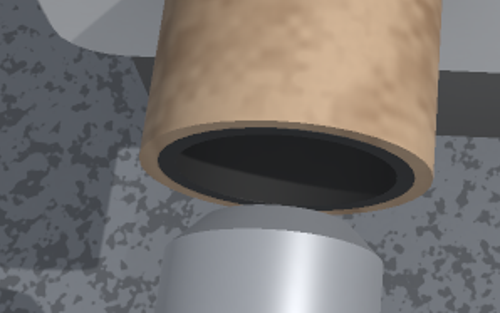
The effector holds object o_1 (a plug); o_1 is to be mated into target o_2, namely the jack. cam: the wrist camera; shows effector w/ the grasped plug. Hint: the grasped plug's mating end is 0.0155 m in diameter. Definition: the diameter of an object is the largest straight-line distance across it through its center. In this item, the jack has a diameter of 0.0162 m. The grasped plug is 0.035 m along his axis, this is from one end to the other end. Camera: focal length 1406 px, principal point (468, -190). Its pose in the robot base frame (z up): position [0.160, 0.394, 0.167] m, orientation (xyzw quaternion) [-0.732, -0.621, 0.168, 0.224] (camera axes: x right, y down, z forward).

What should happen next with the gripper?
It's lined up and straight, so slide it straight in.
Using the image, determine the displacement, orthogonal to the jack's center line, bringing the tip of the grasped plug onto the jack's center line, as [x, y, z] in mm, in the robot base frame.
[0.1, 0.2, 0.1]
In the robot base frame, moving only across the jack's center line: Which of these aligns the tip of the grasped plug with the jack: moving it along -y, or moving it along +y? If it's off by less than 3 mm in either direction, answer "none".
none
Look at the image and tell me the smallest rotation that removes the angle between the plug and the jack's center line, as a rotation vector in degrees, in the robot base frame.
[0, 0, 0]
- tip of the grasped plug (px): (277, 227)
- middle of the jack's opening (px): (287, 171)
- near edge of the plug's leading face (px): (280, 205)
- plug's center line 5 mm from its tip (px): (270, 298)
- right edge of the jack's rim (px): (396, 180)
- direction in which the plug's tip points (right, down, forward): [0.04, -0.84, 0.54]
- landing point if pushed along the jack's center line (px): (283, 172)
